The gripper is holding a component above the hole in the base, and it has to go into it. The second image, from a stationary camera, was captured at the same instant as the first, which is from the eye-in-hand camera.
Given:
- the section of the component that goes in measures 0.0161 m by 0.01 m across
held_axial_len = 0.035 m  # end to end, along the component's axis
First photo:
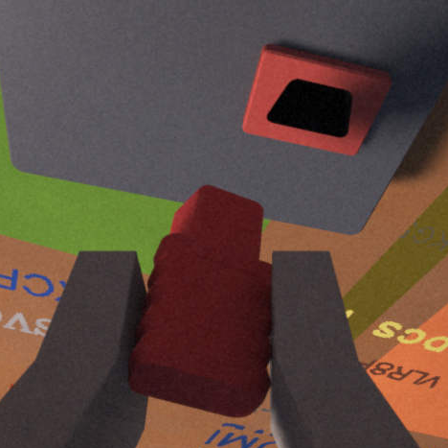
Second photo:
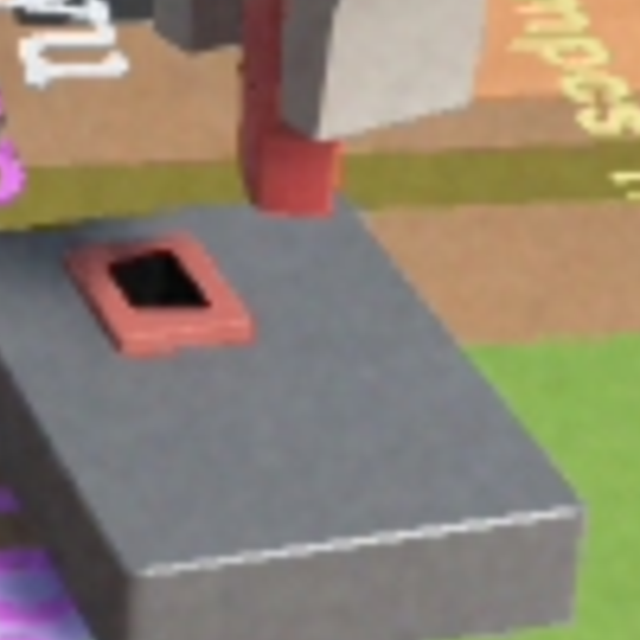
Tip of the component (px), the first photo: x=224, y=211
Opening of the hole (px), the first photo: x=314, y=108
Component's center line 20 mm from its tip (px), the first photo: x=210, y=302
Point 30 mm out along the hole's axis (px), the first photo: x=321, y=222
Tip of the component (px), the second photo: x=281, y=185
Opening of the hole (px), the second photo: x=154, y=282
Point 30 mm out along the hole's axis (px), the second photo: x=164, y=80
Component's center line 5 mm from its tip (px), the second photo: x=284, y=151
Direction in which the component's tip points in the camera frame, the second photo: [0.02, 0.87, 0.49]
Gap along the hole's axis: 21 mm
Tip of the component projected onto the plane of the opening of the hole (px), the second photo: x=272, y=324
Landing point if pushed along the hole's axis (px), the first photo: x=231, y=139
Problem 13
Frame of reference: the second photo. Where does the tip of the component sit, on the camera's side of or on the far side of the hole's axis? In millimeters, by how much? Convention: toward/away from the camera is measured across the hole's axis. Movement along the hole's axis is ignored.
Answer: 9 mm to the camera's side
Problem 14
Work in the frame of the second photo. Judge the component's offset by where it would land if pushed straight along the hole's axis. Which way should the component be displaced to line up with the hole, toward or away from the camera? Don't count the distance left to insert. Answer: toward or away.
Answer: away
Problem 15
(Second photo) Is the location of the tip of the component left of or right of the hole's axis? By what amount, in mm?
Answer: 15 mm right
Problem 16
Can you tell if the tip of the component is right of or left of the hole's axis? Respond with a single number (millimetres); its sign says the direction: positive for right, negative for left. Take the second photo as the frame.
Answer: 15
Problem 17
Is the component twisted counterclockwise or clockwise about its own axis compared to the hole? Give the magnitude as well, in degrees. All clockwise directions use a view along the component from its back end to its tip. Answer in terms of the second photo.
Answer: 9° clockwise
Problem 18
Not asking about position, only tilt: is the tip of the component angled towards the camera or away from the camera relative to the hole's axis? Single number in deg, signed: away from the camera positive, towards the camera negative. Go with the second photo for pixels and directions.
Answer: 2
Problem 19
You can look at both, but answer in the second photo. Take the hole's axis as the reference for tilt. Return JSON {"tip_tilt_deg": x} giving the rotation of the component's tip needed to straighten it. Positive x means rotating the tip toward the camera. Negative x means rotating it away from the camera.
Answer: {"tip_tilt_deg": 2}
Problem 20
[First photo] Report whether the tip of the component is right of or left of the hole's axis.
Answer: Left
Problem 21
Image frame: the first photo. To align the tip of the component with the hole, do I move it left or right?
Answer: Right
